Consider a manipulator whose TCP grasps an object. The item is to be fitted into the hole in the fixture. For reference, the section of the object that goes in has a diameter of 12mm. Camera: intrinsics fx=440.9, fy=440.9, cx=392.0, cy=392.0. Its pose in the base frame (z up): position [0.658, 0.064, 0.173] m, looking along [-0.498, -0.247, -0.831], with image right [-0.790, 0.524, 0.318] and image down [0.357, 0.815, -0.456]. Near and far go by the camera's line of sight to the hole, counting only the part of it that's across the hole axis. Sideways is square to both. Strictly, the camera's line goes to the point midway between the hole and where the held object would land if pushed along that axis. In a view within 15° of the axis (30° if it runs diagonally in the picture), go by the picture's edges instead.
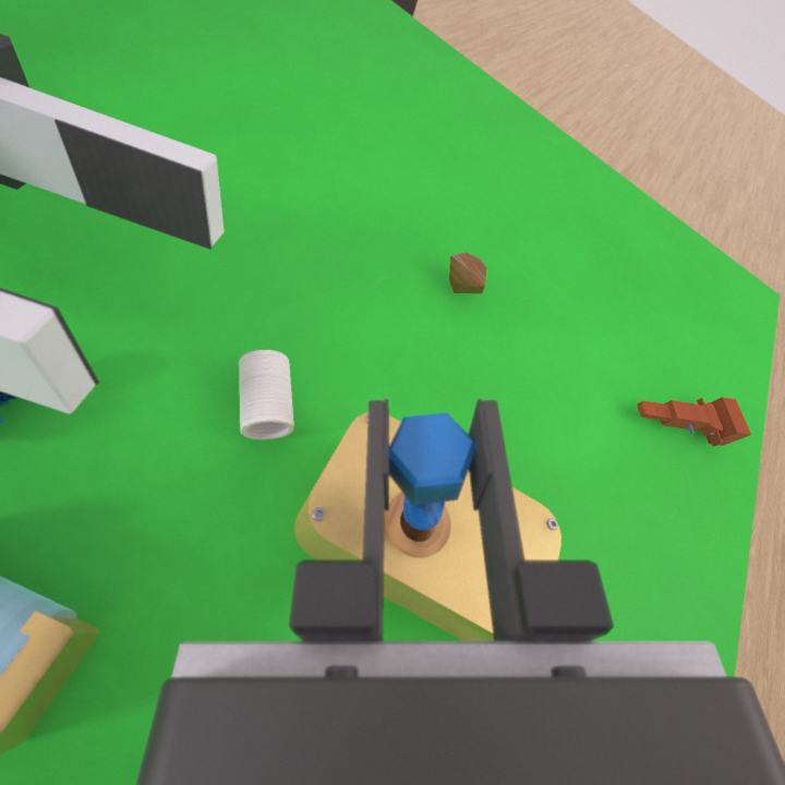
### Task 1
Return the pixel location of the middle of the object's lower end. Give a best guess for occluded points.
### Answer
(422, 511)
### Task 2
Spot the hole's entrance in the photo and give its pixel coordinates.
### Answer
(420, 521)
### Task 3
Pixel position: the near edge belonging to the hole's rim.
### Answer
(404, 530)
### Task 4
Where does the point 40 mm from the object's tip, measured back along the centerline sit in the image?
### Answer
(432, 446)
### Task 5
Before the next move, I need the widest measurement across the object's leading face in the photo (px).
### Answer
38 px
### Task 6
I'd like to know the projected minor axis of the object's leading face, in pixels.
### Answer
36 px
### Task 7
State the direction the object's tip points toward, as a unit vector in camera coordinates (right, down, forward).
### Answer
[0.00, 0.60, 0.80]
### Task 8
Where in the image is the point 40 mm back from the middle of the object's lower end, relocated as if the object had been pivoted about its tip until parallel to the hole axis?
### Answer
(488, 471)
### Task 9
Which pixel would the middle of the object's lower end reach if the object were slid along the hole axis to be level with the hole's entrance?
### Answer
(407, 521)
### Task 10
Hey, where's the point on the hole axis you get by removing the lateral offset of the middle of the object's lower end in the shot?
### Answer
(435, 511)
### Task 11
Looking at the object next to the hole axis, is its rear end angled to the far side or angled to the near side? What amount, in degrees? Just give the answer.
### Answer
near side, 12 degrees
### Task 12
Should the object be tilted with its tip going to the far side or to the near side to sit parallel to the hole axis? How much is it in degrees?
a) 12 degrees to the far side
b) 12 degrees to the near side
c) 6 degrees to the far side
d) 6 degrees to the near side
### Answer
b
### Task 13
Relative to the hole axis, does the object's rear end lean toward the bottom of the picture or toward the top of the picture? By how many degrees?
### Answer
up, 16 degrees
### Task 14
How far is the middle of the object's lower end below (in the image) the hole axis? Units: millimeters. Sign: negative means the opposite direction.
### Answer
-2.0
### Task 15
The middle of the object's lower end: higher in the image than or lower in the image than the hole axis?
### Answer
higher
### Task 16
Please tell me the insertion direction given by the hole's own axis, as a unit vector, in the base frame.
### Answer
[0.00, 0.00, -1.00]
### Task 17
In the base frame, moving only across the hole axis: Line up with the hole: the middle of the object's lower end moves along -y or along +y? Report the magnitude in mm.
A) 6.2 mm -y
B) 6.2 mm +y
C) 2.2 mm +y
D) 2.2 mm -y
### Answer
C
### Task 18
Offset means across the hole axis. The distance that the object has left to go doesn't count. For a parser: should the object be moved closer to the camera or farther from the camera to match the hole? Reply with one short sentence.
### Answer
It should be moved farther from the camera.
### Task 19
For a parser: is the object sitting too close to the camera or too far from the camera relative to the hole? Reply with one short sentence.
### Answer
It is too close to the camera.
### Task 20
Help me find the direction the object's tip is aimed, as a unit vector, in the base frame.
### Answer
[-0.19, 0.29, -0.94]
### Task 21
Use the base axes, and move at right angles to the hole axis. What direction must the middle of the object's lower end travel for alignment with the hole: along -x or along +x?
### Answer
-x
